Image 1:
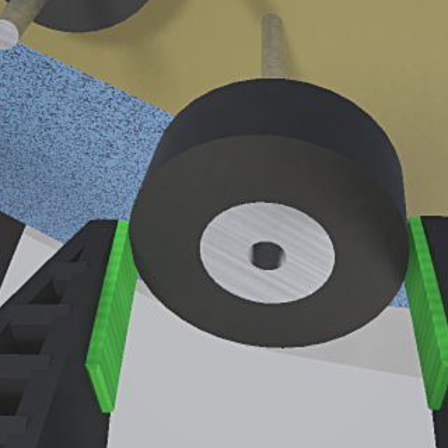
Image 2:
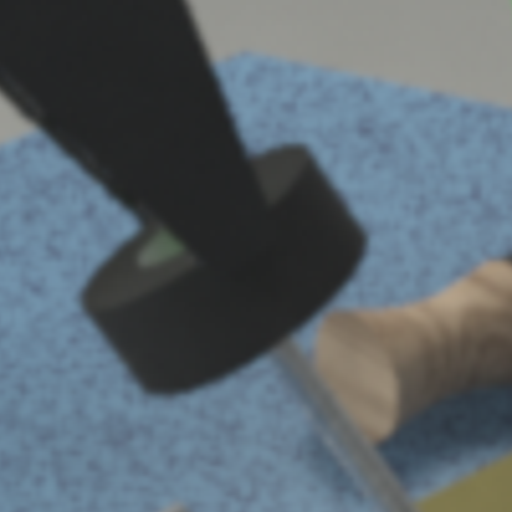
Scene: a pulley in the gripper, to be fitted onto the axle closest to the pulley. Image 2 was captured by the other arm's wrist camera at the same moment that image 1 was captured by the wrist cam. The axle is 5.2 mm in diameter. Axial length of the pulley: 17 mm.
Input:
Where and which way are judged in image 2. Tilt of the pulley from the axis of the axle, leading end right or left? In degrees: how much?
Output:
0 degrees

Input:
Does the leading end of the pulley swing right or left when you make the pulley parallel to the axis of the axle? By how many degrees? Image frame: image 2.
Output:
0 degrees

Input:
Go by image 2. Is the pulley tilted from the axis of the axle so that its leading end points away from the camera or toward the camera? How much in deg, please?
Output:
Away, 6 degrees

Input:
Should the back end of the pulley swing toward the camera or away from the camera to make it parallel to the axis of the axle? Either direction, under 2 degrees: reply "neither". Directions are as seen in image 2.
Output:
Away

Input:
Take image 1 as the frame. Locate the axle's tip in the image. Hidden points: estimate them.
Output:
x=276, y=166

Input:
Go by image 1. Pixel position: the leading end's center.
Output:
x=276, y=188

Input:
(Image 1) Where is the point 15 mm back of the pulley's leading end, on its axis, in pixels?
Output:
x=267, y=249

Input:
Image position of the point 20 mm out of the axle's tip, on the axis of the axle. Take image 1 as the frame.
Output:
x=278, y=244

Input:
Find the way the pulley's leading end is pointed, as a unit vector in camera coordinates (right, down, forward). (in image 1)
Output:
[0.11, -0.72, 0.68]

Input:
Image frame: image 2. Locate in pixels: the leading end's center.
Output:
x=255, y=313

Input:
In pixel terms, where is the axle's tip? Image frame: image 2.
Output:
x=278, y=345

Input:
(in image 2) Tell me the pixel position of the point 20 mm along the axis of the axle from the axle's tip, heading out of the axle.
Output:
x=200, y=237

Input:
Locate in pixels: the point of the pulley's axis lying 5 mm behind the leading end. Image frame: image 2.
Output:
x=236, y=286

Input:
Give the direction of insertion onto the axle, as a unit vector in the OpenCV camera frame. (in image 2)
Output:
[0.58, 0.81, 0.08]

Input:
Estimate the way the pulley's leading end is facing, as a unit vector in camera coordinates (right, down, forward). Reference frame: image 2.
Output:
[0.56, 0.81, 0.18]

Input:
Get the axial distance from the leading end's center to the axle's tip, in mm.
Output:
6.0 mm

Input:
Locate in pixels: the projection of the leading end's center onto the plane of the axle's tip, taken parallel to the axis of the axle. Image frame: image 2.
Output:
x=278, y=345

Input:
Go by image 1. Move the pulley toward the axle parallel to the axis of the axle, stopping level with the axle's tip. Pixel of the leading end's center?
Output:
x=276, y=167
